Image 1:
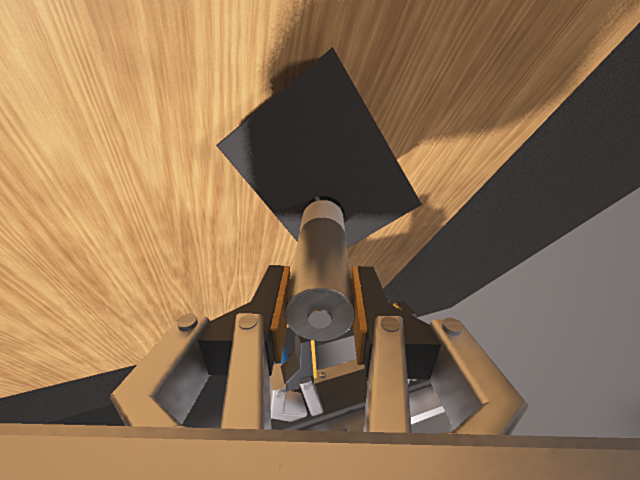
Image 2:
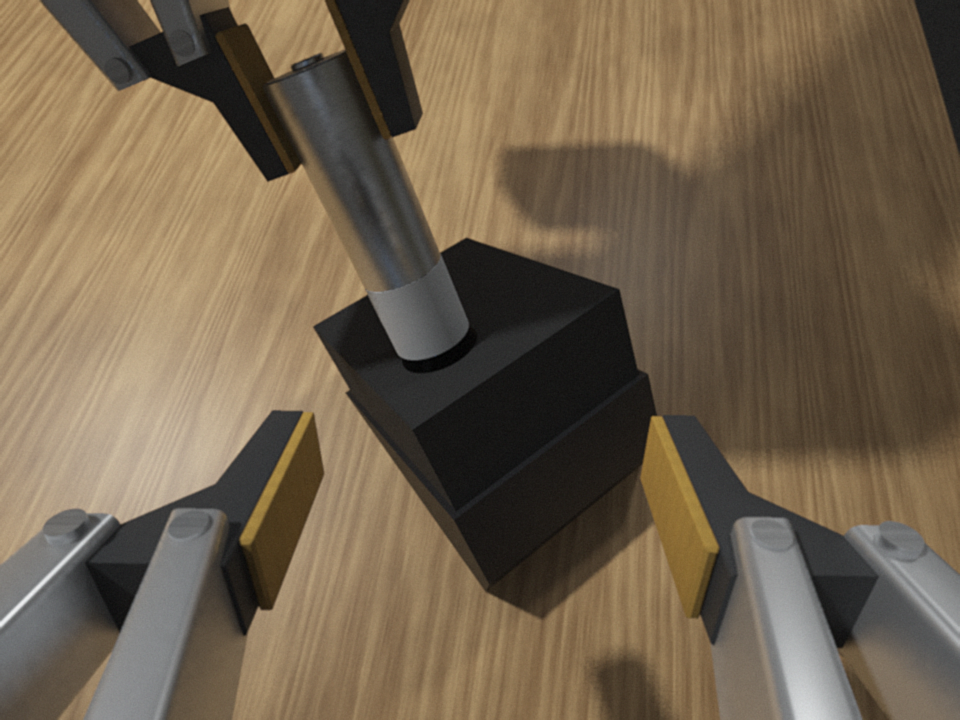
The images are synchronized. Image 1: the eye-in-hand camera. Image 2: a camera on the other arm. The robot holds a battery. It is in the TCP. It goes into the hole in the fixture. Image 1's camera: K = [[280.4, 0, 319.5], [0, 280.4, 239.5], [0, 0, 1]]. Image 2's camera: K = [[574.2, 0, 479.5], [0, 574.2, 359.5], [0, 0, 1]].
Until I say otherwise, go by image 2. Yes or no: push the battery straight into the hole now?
Yes. It's lined up and straight, so slide it straight in.
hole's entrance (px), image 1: [323, 215]
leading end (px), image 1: [322, 219]
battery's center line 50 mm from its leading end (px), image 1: [321, 276]
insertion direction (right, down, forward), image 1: [0.02, -0.48, 0.88]
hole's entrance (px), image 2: [439, 347]
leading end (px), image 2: [432, 336]
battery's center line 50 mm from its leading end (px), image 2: [351, 158]
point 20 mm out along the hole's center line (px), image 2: [411, 286]
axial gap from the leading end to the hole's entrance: 3.9 mm
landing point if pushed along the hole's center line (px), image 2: [437, 348]
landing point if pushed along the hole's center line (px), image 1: [322, 216]
